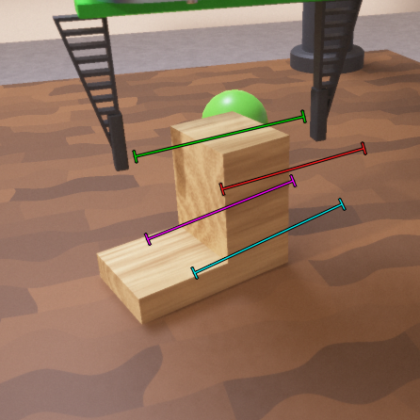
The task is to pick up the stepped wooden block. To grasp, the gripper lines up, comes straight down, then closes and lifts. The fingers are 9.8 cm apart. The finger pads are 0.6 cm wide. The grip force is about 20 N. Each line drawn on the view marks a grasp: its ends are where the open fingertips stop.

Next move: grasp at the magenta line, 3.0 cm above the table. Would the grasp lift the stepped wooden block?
Yes.
